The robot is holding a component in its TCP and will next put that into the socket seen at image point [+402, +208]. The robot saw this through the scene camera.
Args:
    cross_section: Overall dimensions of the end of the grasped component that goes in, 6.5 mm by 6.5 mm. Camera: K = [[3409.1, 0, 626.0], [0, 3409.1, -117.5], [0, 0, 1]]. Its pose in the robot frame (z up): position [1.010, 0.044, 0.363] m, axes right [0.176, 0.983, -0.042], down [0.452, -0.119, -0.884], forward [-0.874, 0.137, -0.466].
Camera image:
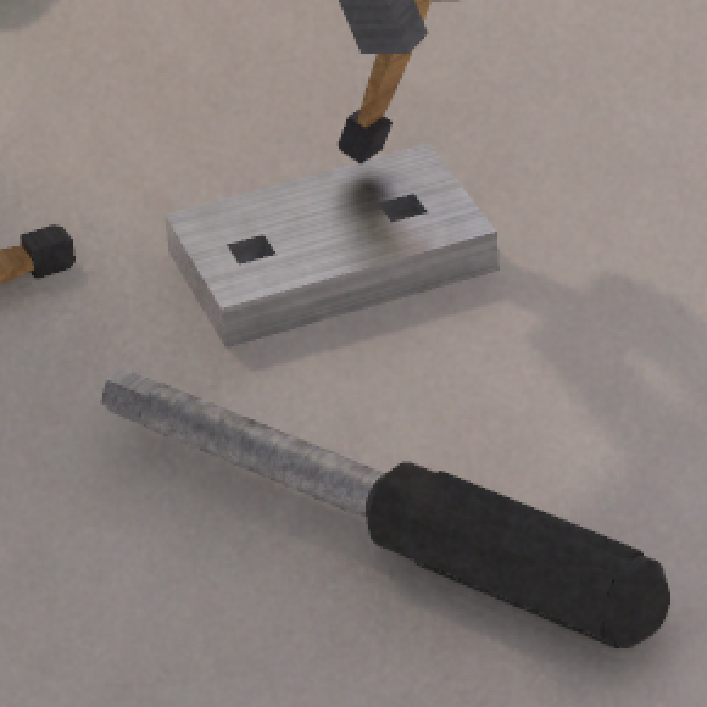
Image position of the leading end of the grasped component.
x=357, y=153
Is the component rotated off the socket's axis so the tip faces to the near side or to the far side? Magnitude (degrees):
Far side, 6 degrees
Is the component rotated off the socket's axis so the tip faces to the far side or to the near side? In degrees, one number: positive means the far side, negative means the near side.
6
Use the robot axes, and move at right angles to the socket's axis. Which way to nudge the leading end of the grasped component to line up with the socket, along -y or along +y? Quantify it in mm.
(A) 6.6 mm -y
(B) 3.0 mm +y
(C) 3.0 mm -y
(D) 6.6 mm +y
D
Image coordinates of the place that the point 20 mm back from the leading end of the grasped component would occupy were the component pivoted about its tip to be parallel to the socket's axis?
x=349, y=64
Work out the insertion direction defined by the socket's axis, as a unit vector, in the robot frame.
[0.00, 0.00, -1.00]
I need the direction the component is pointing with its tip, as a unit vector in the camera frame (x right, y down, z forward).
[-0.32, 0.81, 0.49]
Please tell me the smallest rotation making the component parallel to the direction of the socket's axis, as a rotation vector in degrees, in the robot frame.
[20, -7, 0]
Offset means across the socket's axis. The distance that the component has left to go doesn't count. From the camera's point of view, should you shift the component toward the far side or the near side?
The near side
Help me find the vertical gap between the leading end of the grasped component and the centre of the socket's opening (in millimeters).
3.5 mm
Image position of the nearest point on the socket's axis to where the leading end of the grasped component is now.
x=401, y=192
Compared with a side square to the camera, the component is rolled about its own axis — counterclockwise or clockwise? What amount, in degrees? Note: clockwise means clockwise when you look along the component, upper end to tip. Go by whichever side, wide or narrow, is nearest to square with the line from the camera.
Unclear from this view: probably between 45 degrees clockwise and 14 degrees clockwise. I'd look again from closer, or from another side.
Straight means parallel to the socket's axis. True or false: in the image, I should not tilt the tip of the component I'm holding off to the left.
True
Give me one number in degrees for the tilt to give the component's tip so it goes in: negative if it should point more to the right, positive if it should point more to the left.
-21°
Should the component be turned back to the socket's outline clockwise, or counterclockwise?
clockwise
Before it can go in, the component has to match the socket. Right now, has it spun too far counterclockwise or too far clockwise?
counterclockwise
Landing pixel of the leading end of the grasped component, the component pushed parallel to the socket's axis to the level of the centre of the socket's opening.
x=359, y=168
